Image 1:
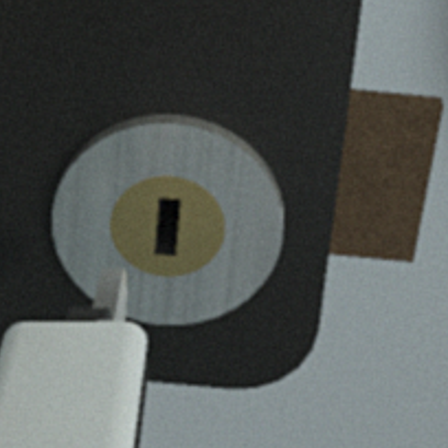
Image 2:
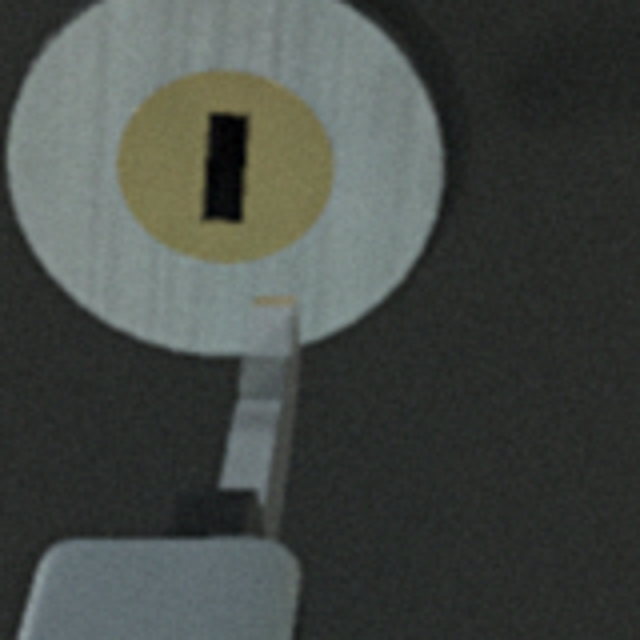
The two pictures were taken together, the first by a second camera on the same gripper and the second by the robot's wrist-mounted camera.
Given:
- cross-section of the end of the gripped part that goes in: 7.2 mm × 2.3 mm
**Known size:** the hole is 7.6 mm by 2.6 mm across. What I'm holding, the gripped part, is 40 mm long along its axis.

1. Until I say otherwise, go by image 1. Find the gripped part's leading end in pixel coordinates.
x=115, y=287

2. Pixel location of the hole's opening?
x=167, y=226

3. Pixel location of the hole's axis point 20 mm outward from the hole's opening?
x=149, y=346

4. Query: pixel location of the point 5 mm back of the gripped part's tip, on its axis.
x=111, y=311

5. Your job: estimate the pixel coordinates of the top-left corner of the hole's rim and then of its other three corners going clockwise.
x=158, y=196, x=181, y=199, x=176, y=256, x=153, y=254

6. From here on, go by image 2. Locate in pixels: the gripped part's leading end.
x=279, y=311

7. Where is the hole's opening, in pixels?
x=225, y=167

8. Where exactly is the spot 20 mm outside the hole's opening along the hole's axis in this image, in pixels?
x=187, y=362

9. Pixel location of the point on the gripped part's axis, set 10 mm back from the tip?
x=258, y=447

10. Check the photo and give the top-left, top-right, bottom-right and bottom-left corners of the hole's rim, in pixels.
x=208, y=110, x=251, y=114, x=242, y=223, x=200, y=220

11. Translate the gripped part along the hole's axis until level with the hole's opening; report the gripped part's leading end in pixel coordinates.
x=295, y=190

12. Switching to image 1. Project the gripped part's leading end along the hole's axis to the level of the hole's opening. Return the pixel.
x=130, y=214

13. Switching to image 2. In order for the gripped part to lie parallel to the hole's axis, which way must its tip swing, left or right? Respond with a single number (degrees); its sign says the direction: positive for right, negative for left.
-0.4

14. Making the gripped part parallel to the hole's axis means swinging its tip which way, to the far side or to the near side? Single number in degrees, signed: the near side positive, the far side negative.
-9.6

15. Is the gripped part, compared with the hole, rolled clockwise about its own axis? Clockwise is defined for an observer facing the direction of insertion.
no

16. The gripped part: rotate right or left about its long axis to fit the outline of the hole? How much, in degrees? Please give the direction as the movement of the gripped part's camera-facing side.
right, 5.8°

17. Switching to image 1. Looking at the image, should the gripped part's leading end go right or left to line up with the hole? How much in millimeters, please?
right, 4 mm

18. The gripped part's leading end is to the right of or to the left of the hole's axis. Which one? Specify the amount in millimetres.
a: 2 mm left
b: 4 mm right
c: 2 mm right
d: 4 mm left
d
